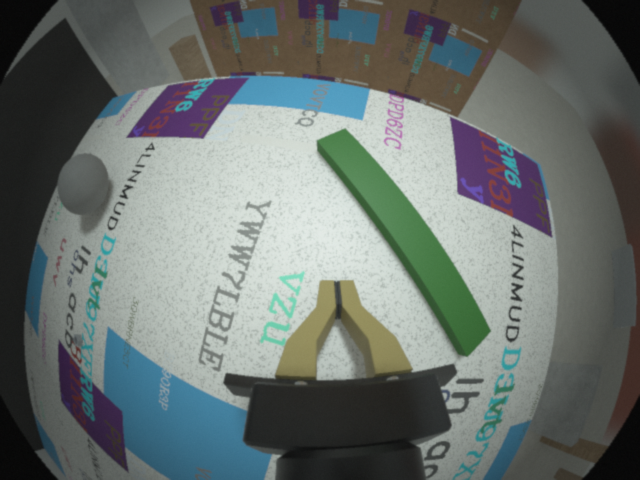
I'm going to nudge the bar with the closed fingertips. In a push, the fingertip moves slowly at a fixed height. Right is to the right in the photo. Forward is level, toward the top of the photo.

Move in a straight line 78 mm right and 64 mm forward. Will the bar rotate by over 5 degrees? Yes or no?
Yes

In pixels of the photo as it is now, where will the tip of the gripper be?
(435, 199)

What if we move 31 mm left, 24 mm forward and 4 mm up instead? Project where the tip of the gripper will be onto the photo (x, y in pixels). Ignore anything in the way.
(285, 248)
